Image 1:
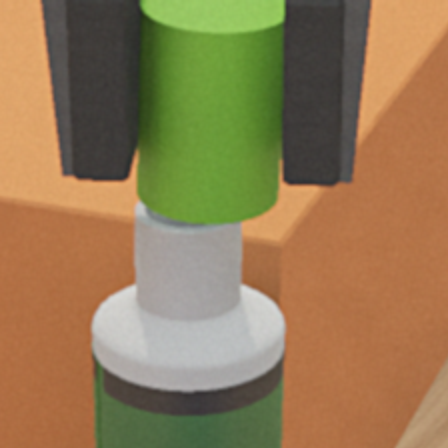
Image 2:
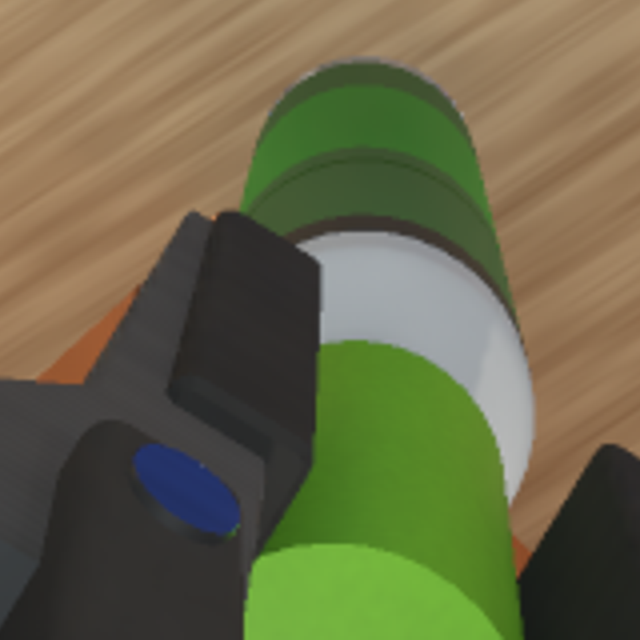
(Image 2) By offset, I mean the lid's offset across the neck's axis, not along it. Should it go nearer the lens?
No
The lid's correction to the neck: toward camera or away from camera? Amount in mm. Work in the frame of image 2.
Away from camera, 5.0 mm.
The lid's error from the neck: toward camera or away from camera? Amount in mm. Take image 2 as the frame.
Toward camera, 5.0 mm.
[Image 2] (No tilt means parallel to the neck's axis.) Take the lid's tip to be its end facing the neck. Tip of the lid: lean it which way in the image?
Left
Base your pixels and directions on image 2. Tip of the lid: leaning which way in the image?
Right
